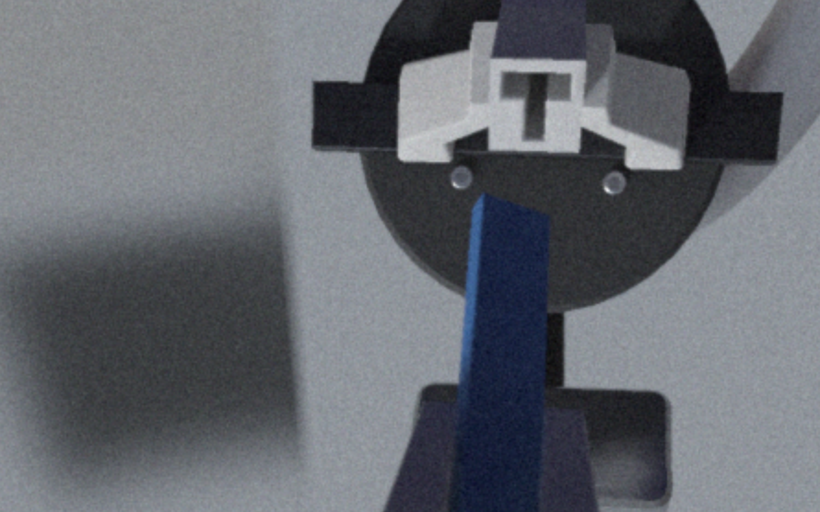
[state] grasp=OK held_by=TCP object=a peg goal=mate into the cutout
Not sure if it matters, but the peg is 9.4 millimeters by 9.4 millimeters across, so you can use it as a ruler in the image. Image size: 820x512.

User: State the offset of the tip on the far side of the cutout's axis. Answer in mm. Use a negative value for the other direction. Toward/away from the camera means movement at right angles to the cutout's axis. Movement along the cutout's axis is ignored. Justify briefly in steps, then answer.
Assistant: Tip at (501, 222), cutout at (535, 107)
Gap along the axis ≈ 20.0 mm
Pushed straight in, it lands at (510, 154)
Its miss has a component of 49.8 px to the far side
Scale that way ≈ 6.66 px/mm
Offset = 49.8 / 6.66 = 7.5 mm
=> 7.5
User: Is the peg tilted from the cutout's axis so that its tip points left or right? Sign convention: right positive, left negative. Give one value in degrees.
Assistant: -3
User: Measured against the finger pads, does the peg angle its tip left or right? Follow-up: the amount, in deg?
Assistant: left, 1°
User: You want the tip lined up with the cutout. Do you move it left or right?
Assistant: right
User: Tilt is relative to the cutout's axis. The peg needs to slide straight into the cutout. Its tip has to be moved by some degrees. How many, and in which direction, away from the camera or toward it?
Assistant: 20 degrees, away from the camera.
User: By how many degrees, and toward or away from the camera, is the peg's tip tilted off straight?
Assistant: 20 degrees, toward the camera.
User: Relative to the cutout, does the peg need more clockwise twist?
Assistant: No.
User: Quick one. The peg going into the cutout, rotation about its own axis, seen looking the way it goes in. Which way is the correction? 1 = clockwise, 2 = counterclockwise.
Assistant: 2
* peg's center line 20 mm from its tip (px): (493, 350)
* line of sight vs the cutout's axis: 23°
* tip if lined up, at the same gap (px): (529, 171)
